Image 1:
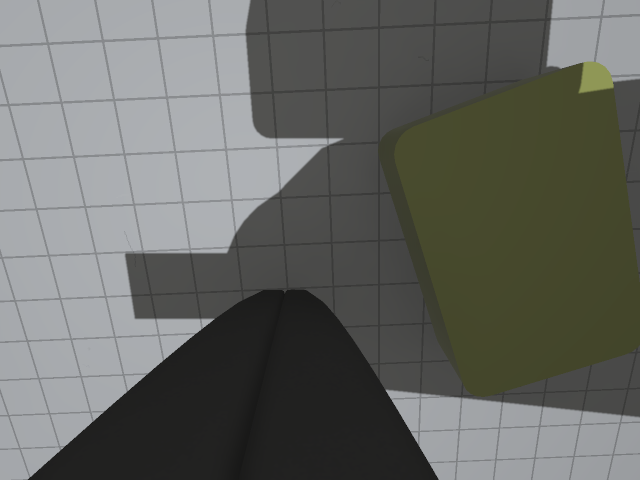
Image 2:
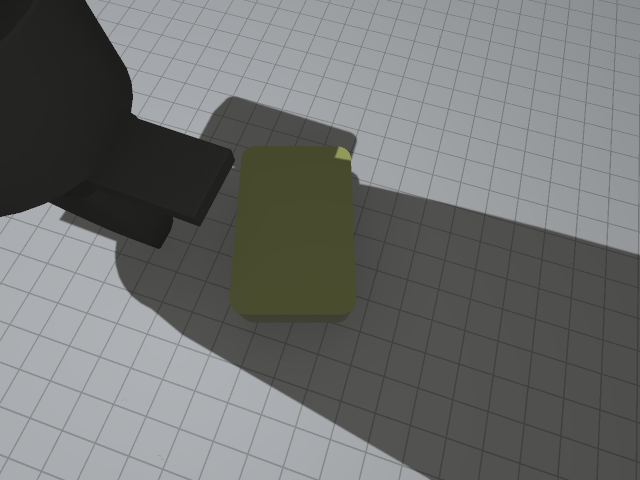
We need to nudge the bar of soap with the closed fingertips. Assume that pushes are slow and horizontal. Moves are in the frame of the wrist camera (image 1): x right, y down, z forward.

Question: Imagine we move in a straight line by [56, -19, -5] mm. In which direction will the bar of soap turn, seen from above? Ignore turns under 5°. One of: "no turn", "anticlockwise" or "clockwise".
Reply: no turn

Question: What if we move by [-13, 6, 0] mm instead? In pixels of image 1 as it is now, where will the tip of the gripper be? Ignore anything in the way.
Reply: [245, 324]

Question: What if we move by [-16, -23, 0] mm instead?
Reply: [235, 231]
